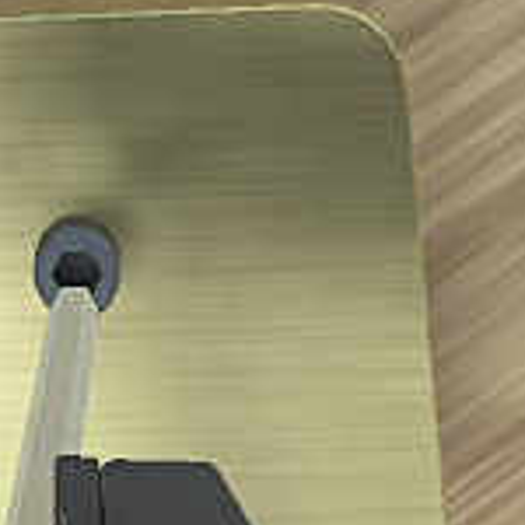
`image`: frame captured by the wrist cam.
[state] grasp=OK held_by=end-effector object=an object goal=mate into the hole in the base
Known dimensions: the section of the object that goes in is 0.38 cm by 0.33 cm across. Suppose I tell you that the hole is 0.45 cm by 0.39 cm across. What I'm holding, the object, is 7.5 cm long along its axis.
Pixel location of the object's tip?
(74, 307)

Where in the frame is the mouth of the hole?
(76, 275)

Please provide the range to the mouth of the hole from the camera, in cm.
13.5 cm

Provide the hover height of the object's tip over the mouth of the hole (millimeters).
12.4 mm

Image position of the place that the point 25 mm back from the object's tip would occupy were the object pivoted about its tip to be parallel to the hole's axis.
(67, 441)

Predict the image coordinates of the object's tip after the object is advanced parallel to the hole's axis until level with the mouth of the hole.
(77, 261)

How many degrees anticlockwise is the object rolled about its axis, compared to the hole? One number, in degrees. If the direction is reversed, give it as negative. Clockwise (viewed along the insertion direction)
-4

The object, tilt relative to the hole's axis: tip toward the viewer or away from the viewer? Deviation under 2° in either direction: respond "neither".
Toward

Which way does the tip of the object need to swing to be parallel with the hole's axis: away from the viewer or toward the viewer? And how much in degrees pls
Away, 5°

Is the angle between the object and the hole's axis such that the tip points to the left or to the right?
Right

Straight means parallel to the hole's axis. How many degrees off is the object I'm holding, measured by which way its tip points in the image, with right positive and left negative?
3°

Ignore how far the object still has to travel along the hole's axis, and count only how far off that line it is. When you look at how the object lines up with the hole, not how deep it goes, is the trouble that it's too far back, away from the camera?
No

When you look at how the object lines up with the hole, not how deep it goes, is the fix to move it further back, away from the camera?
Yes
